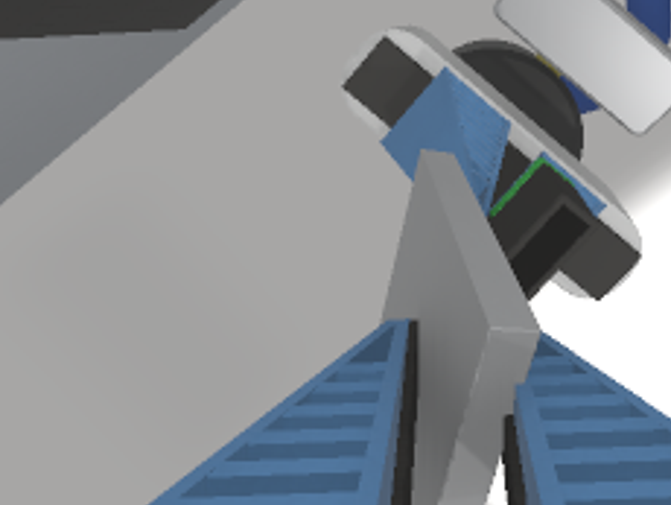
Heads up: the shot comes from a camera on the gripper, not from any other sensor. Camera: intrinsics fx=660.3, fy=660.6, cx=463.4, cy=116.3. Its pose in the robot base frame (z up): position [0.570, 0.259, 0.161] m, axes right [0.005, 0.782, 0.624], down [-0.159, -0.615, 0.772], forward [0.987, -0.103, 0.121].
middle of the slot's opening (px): [510, 287]
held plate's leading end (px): [414, 247]
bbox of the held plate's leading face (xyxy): [377, 148, 453, 335]
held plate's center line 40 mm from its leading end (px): [462, 425]
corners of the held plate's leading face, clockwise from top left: [420, 148], [453, 153], [408, 335], [377, 333]
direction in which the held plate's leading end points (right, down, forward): [-0.21, -0.34, 0.92]
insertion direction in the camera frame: [-0.06, -0.24, 0.97]
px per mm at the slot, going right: 5.2
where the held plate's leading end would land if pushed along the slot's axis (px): [414, 226]
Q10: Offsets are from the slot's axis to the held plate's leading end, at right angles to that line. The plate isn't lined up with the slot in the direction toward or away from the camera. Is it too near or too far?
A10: Too near
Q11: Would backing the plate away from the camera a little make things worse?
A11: No
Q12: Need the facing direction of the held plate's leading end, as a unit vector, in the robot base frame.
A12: [0.96, -0.05, -0.29]
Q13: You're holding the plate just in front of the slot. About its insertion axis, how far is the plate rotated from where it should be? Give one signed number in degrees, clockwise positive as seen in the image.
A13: -28°
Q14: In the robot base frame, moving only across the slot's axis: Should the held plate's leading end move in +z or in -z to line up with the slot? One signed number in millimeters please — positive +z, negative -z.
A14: 21.3
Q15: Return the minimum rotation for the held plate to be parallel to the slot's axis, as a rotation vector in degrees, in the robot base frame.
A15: [0, -10, 3]
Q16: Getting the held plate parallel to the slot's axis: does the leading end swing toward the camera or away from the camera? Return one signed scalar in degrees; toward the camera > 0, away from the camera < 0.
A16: -7
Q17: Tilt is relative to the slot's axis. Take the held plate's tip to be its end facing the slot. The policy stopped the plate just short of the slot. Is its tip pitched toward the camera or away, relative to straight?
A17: Its tip is pitched toward the camera.
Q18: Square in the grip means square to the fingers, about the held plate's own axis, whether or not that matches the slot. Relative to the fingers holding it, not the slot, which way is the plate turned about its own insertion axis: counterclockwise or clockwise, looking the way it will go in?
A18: Clockwise
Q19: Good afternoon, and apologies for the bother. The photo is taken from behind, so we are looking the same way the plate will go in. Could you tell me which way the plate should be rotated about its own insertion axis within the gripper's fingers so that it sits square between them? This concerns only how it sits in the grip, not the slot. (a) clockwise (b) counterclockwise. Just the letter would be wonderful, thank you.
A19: b
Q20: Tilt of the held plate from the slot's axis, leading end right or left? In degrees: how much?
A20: left, 8°
